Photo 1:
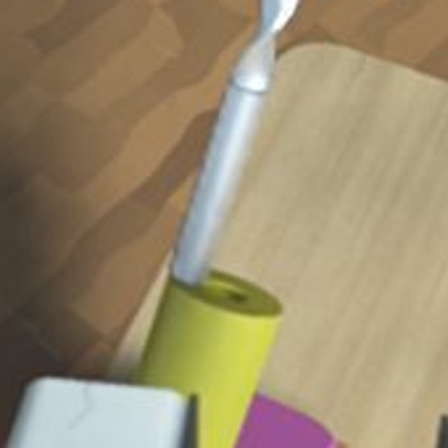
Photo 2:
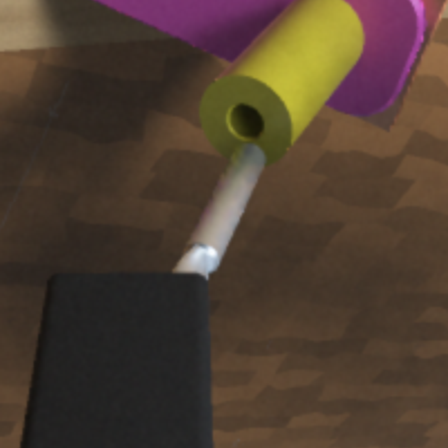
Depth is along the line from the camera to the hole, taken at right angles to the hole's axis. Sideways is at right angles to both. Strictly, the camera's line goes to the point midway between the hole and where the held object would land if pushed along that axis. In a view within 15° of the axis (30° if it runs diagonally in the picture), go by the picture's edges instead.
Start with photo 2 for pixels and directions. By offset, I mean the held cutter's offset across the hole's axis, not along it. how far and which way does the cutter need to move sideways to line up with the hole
4.3 mm left
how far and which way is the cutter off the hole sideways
4.3 mm right
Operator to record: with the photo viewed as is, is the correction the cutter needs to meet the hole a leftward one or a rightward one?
Leftward
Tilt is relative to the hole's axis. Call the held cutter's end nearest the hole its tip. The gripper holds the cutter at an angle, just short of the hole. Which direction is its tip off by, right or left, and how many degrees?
Left, 8 degrees
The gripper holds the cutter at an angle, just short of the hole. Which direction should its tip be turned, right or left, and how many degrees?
Right, 8 degrees
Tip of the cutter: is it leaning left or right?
Left.
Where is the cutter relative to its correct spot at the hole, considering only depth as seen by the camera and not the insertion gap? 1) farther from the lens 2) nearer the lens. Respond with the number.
1
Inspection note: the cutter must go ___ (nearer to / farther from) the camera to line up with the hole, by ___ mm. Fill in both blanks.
Nearer to, 4.2 mm
